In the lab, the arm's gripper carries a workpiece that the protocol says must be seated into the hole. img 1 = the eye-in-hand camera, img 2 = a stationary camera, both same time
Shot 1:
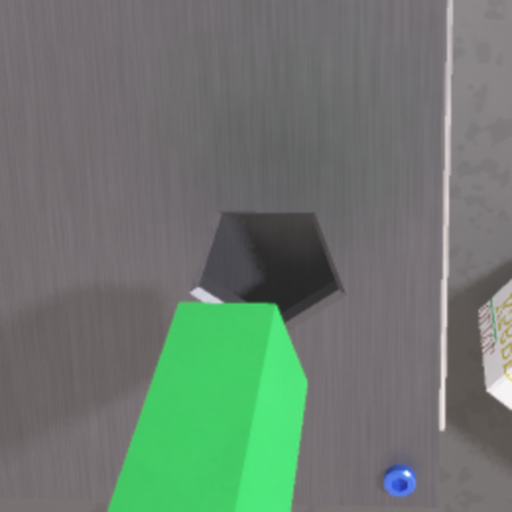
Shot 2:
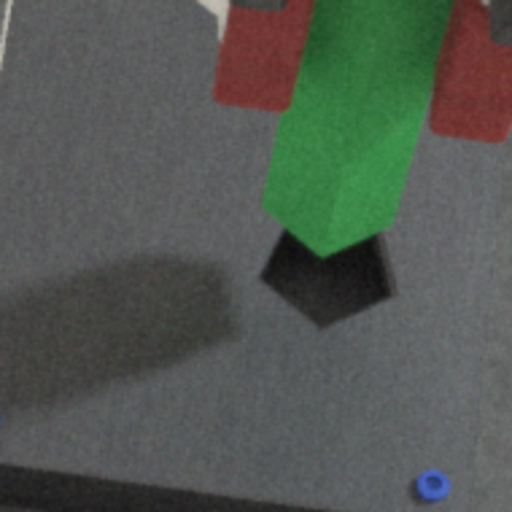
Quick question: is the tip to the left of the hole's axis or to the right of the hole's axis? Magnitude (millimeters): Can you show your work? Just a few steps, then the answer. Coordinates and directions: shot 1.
Tip at (229, 359), hole at (267, 272)
Gap along the axis ≈ 17.0 mm
Pushed straight in, it lands at (251, 272)
Its miss has a component of 15.4 px left
Scale that way ≈ 7.57 px/mm
Offset = 15.4 / 7.57 = 2.0 mm
Final answer: 2.0 mm left
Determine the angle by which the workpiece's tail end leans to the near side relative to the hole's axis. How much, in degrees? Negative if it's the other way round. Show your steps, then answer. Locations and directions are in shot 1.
If it were straight, the workpiece would be seen about 40° from end-on
It's seen about 40° from end-on
Its tail end leans 40 - 40 = 0°
Final answer: 0
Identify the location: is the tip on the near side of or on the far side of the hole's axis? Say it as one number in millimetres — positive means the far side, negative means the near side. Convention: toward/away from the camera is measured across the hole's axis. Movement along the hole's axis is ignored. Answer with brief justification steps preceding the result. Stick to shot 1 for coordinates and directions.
Shot 1: tip at (229, 359), hole at (267, 272)
Shot 2: tip at (328, 197), hole at (327, 263)
Let g be the gap along the axis, d the offset away from shot 1's camera, and s the offset to the right in shot 1
s ≈ -2.0 mm
In shot 1 it looks 10.2 mm out along the axis: 0.57 g + 0.82 d + 0.01 s = 10.2
In shot 2 it looks 8.5 mm out along the axis: 0.52 g - 0.85 d - 0.1 s = 8.5
Solving: g = 17.0 mm, d = 0.6 mm
Final answer: 0.6
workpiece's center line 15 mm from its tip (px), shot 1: (205, 459)
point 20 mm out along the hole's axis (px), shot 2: (347, 187)
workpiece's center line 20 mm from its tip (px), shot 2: (348, 117)
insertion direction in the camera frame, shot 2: [-0.04, 0.39, 0.92]
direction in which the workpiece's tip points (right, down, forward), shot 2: [-0.04, 0.39, 0.92]
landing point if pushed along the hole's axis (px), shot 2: (312, 261)
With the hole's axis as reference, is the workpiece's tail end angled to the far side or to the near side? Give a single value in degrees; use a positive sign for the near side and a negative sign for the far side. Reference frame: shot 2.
0
